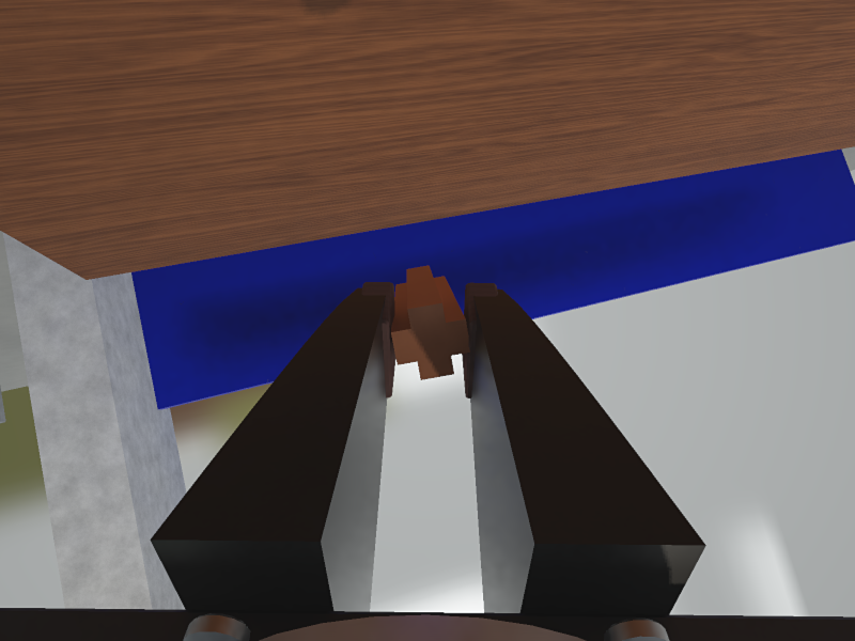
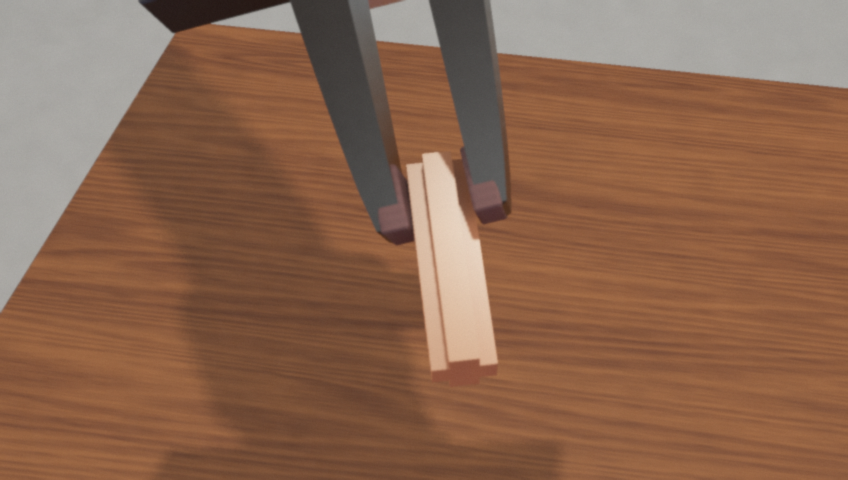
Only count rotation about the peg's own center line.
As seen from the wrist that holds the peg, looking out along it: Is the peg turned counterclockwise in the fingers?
Yes
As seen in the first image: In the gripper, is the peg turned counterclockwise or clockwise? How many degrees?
Counterclockwise, 10.2 degrees
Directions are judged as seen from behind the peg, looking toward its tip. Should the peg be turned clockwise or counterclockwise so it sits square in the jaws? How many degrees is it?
Clockwise, 10.2 degrees
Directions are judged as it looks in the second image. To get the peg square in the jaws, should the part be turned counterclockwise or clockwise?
Counterclockwise
